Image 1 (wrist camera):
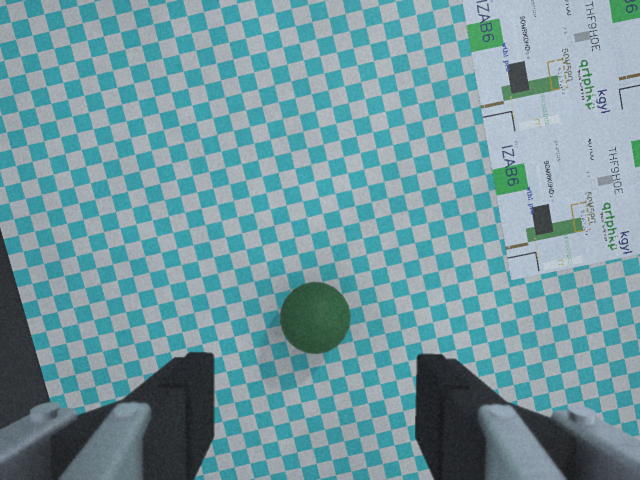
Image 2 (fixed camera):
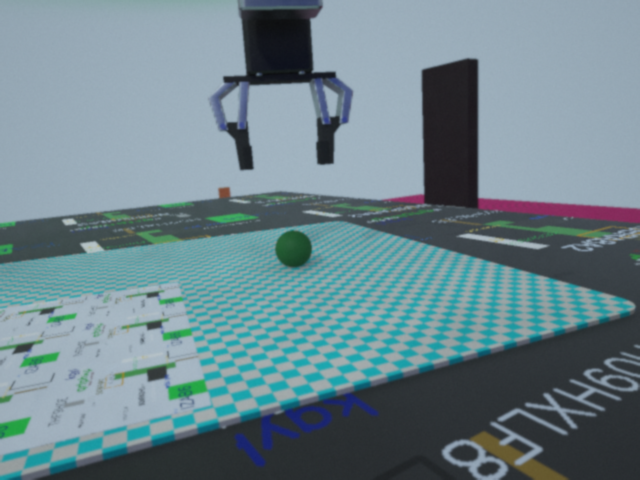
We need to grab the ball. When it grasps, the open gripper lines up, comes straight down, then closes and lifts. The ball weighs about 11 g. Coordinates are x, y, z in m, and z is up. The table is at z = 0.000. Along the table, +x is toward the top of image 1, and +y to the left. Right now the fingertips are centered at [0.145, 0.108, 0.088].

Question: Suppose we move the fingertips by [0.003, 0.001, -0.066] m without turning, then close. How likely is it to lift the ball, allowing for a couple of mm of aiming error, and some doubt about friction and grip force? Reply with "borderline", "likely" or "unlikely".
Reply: borderline

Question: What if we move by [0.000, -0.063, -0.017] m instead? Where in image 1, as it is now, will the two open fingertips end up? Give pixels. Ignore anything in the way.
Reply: [422, 370] and [594, 372]

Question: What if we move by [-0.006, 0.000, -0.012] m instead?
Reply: [225, 395] and [405, 396]

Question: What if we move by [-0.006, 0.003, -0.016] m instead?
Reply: [219, 392] and [393, 393]

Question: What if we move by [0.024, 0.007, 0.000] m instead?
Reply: [188, 310] and [391, 311]

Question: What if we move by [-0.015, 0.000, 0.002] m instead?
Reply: [213, 451] and [416, 452]

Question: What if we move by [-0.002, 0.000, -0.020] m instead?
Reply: [231, 374] and [399, 375]
